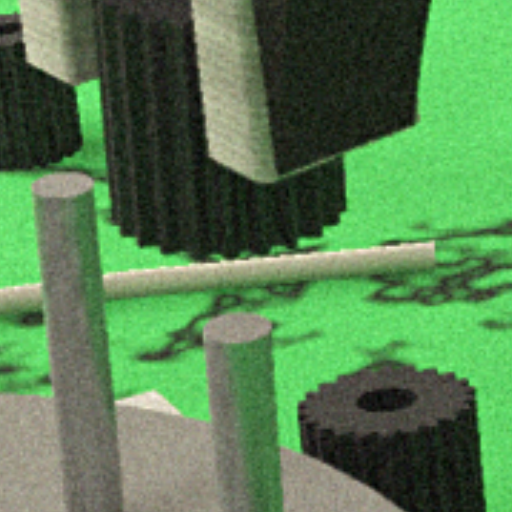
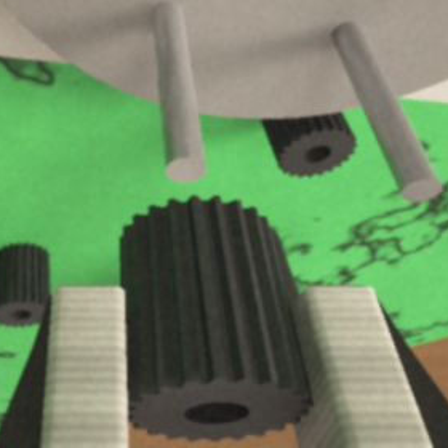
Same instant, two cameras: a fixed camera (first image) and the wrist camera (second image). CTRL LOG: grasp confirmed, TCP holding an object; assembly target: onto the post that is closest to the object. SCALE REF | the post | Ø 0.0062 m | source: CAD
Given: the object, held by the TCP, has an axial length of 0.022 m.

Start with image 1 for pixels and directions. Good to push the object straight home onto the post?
Yes. It's lined up and straight, so slide it straight on.

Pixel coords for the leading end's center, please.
[230, 210]

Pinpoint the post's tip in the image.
[237, 327]

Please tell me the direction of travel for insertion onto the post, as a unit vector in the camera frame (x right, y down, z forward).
[-0.01, 0.89, 0.46]

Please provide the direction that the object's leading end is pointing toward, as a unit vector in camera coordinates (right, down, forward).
[-0.01, 0.89, 0.46]

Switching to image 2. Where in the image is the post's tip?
[186, 170]

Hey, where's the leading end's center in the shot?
[194, 239]

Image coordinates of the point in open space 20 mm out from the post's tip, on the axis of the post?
[201, 296]

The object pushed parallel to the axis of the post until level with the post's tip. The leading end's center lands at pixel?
[186, 170]

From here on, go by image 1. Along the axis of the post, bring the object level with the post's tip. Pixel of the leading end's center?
[238, 326]

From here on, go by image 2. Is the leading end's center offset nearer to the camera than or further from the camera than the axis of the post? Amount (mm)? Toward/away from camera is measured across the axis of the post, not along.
further, 0.2 mm
